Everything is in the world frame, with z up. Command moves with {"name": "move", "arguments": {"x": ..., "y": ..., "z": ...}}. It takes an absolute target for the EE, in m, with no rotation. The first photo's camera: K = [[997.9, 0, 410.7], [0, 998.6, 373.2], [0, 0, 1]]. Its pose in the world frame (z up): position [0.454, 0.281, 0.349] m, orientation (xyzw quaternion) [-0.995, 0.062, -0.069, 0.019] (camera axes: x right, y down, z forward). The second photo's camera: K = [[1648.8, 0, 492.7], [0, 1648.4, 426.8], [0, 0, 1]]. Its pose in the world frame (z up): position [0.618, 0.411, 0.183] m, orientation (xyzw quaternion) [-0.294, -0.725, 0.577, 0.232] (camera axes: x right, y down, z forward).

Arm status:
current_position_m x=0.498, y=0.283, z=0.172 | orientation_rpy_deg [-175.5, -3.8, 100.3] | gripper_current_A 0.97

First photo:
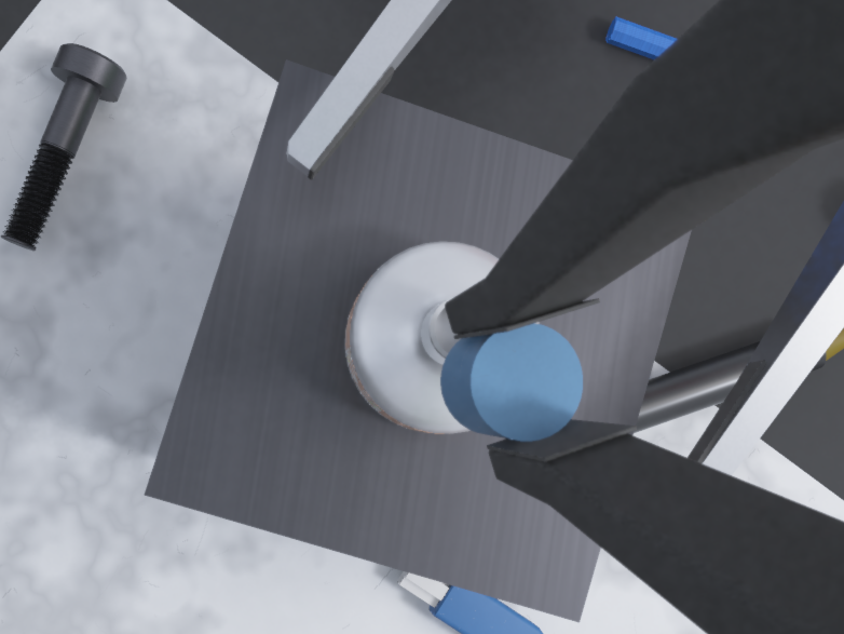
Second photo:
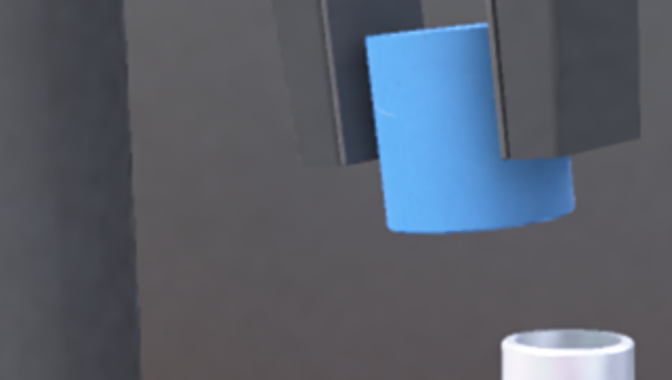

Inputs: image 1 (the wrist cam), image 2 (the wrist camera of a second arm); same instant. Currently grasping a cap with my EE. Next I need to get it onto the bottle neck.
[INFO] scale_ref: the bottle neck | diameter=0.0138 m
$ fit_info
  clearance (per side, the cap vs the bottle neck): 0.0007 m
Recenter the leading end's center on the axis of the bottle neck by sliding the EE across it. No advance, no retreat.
{"name": "move", "arguments": {"x": 0.496, "y": 0.294, "z": 0.172}}

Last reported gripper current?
0.97 A

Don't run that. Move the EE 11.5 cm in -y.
{"name": "move", "arguments": {"x": 0.498, "y": 0.168, "z": 0.172}}
